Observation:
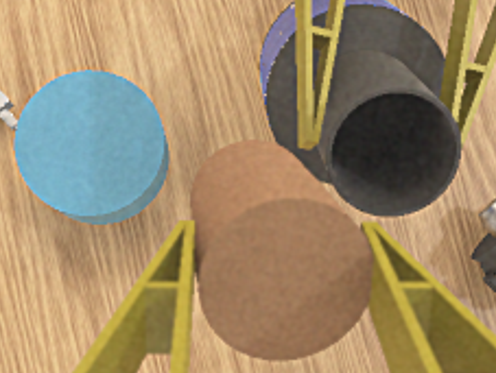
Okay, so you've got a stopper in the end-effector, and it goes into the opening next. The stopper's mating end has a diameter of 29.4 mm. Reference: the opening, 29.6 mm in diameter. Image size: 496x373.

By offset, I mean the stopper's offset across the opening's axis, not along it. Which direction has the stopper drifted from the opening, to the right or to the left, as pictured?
It has drifted to the left.

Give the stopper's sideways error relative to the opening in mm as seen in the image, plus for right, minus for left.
-34.0 mm

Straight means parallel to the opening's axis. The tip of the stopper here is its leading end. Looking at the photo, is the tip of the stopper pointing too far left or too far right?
It's pointing too far left.

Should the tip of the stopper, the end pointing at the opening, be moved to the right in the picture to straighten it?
Yes

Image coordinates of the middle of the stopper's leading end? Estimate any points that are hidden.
(250, 198)

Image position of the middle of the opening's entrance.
(393, 154)

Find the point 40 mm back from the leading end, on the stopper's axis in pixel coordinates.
(284, 274)

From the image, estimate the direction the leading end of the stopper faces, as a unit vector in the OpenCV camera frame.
[-0.16, -0.34, 0.93]

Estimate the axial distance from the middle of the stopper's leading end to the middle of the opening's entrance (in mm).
12.5 mm

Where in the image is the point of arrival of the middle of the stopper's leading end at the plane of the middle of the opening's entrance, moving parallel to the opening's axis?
(249, 179)
